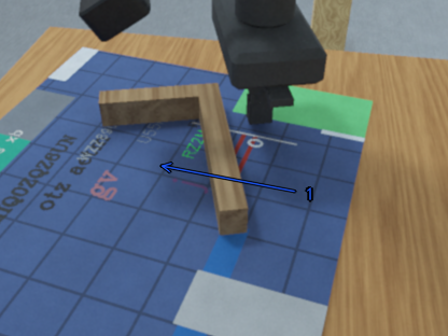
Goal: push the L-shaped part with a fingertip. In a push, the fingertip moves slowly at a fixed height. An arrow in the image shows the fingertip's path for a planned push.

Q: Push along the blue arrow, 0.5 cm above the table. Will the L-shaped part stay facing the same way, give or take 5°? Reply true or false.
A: false
